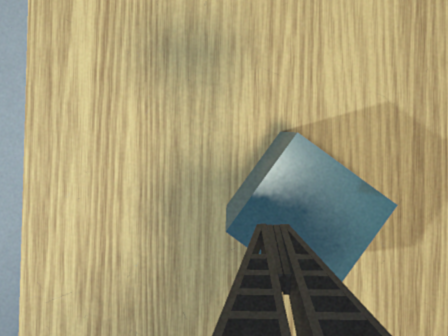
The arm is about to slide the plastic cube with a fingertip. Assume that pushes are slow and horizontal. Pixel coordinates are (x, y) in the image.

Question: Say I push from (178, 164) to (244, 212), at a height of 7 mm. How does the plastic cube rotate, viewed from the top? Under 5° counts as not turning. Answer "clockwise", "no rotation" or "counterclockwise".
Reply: counterclockwise

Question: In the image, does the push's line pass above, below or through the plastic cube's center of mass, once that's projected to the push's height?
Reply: Below it

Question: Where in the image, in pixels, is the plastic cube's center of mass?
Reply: (299, 205)

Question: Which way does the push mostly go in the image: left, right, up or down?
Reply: right
